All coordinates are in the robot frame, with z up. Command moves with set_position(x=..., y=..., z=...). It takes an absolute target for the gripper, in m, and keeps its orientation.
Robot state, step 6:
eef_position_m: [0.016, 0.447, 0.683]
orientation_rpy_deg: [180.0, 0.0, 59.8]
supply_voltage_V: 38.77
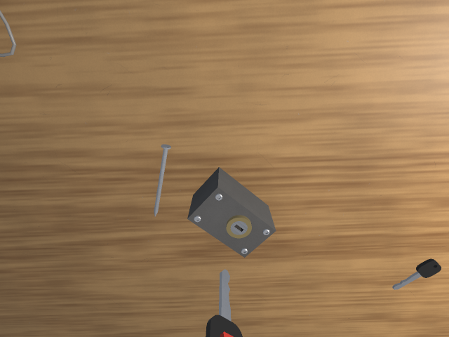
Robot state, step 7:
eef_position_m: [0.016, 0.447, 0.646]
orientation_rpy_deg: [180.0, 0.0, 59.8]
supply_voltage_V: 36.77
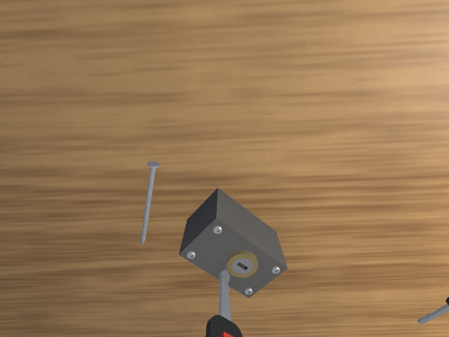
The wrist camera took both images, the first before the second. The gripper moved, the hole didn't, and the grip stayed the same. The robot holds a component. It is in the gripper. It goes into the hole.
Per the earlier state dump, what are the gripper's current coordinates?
[0.016, 0.447, 0.646]
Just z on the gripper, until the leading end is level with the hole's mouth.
set_position(x=0.016, y=0.447, z=0.644)
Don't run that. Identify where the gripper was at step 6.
[0.016, 0.447, 0.683]
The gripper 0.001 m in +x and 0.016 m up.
set_position(x=0.017, y=0.447, z=0.662)
